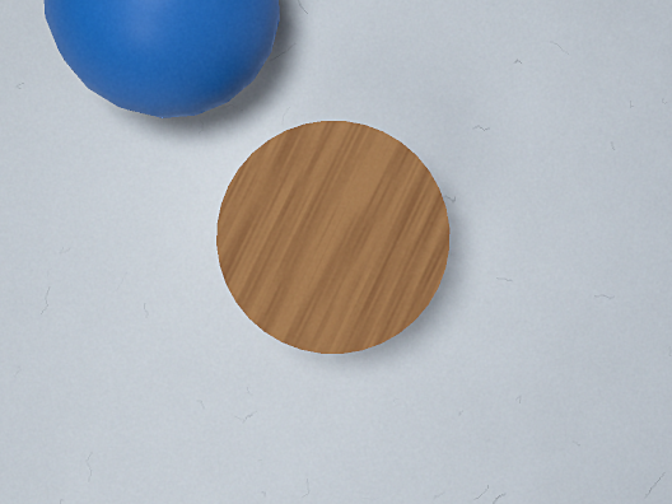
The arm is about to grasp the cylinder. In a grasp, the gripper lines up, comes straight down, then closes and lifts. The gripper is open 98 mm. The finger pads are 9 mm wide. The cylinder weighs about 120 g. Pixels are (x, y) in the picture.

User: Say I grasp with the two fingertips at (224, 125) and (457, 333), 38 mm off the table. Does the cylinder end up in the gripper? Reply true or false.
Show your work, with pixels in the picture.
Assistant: Way in: clear.
The fingers overlap it by 13 mm from their tips.
Width at the pads: 68 mm
Once gripped, the pads press on it head-on.
Weight: about 120 g
Center of mass: (335, 237), 3 mm horizontally from the middle of where it's gripped
The pads can hold that.
Answer: true
